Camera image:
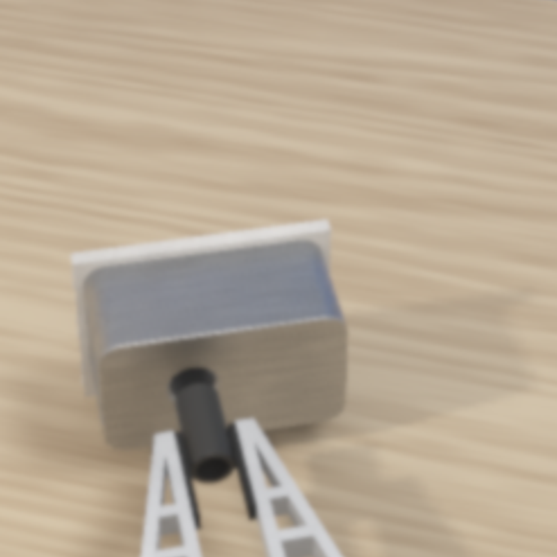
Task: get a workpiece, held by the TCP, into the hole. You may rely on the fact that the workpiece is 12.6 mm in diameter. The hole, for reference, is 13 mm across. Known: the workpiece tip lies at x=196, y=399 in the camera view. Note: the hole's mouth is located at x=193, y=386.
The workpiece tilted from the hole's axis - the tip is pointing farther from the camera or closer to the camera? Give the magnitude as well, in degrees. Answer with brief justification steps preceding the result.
If it were straight, the workpiece would be seen about 46° from end-on
It's seen about 48° from end-on
Its back end leans 48 - 46 = 2° farther from the camera, so its tip points closer to the camera
=> closer, 2 deg
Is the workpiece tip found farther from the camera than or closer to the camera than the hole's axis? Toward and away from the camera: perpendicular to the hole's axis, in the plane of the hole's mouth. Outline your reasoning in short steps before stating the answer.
Tip at x=196, y=399, hole at x=193, y=386
Gap along the axis ≈ 9.7 mm
Pushed straight in, it lands at x=191, y=375
Its miss has a component of 11.6 px closer to the camera
Scale that way ≈ 2.52 px/mm
Offset = 11.6 / 2.52 = 4.6 mm
=> closer
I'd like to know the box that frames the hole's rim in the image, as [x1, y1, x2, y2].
[170, 369, 215, 403]
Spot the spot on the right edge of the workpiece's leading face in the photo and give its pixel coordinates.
x=219, y=394
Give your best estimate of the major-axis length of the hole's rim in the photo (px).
46 px
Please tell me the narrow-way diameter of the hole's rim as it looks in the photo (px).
33 px
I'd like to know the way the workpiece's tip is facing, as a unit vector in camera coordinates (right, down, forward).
[-0.18, -0.67, 0.72]
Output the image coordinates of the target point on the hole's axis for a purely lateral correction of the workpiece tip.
x=198, y=410
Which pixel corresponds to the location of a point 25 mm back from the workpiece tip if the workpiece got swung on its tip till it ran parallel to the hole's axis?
x=212, y=464
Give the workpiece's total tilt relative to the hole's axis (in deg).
2 deg
